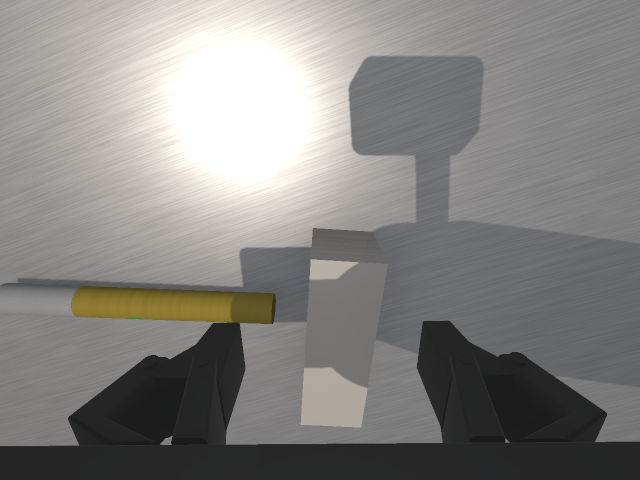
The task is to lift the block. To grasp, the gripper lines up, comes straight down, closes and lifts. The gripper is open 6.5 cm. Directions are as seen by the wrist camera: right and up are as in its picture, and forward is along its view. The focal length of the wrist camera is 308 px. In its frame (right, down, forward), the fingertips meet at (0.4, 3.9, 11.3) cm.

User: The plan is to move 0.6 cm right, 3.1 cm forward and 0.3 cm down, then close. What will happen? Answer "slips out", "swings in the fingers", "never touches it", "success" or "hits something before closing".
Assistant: success

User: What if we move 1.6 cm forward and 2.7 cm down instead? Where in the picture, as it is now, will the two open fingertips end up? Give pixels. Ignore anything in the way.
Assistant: (252, 396) and (407, 395)

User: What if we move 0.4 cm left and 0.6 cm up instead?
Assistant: (231, 330) and (408, 328)

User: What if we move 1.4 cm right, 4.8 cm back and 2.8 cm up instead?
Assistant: (254, 293) and (559, 290)

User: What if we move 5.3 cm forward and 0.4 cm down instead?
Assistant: (267, 321) and (387, 319)

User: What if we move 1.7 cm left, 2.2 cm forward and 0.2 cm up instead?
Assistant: (217, 325) and (365, 323)

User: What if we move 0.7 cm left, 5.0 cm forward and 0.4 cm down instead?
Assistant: (253, 321) and (375, 320)

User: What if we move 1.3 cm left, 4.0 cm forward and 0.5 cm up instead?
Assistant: (237, 309) and (367, 308)
